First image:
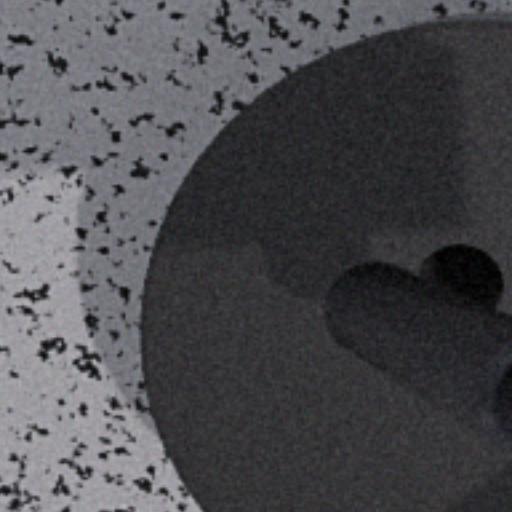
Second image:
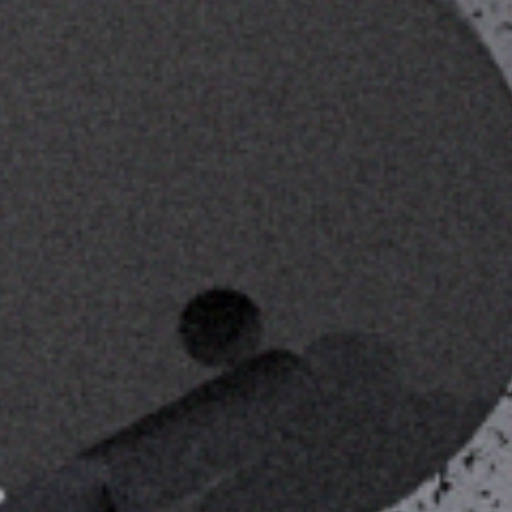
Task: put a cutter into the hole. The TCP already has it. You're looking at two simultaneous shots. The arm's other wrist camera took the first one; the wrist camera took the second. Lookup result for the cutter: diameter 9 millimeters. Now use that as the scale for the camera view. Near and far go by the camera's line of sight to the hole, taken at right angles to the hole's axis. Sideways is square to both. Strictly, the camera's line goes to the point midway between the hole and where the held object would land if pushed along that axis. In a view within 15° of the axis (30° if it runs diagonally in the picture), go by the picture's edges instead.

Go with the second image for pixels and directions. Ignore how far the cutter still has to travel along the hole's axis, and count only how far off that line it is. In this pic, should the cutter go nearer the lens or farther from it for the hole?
Nearer
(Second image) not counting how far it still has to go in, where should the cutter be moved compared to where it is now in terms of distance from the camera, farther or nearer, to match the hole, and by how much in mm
nearer, 2.1 mm
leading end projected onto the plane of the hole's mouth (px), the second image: [285, 348]
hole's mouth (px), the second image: [220, 328]
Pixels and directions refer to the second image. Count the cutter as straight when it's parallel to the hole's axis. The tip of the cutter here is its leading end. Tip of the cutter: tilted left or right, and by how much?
Right by 30°
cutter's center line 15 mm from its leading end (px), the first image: [430, 337]
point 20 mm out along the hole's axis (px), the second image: [215, 395]
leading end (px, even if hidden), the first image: [369, 305]
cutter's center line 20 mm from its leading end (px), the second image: [179, 451]
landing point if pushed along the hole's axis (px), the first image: [390, 274]
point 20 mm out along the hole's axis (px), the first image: [434, 344]
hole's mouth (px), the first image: [459, 285]
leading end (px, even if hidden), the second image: [285, 387]
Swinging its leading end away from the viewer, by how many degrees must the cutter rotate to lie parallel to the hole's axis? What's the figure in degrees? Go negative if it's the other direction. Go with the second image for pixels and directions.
0
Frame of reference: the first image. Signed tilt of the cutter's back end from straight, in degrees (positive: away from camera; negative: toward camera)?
-18°
